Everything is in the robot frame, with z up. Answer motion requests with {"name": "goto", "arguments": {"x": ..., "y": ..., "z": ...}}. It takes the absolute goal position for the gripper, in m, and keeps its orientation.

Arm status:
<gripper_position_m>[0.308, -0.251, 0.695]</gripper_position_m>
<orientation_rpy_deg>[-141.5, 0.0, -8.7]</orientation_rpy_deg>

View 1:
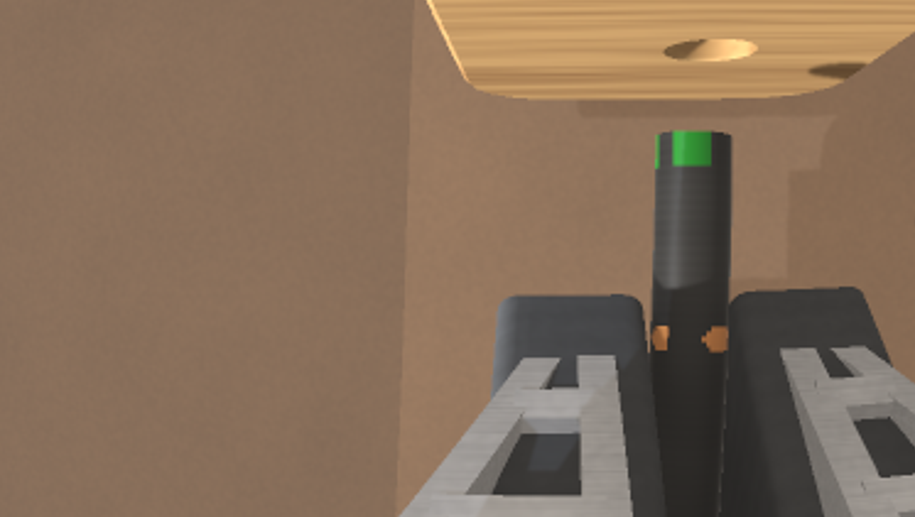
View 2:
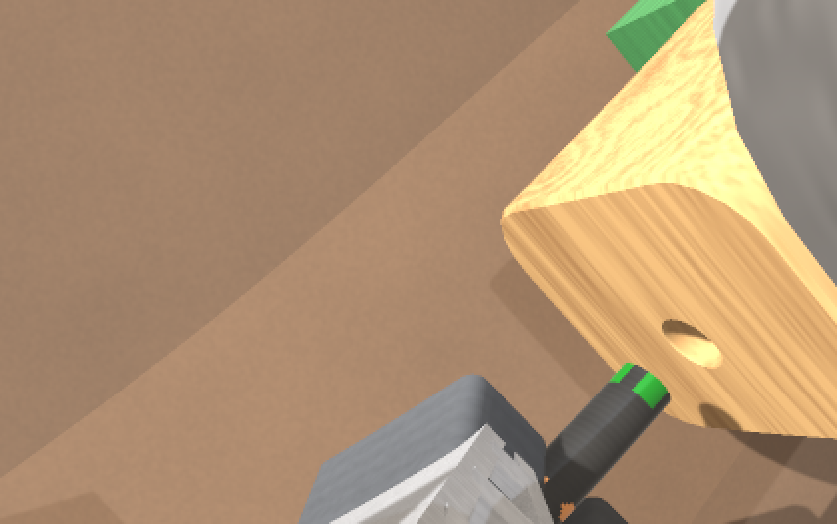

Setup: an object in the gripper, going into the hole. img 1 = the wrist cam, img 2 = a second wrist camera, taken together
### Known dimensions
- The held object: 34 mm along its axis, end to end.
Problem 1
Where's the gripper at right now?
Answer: [0.308, -0.251, 0.695]
